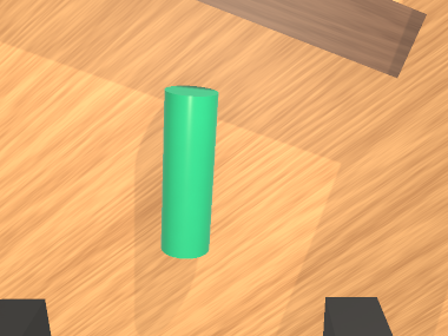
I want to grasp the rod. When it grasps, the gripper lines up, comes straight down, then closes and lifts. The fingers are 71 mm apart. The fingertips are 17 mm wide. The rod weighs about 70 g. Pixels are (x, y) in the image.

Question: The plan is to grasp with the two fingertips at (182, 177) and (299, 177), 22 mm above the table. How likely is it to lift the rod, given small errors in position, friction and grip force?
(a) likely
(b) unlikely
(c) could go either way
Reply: b
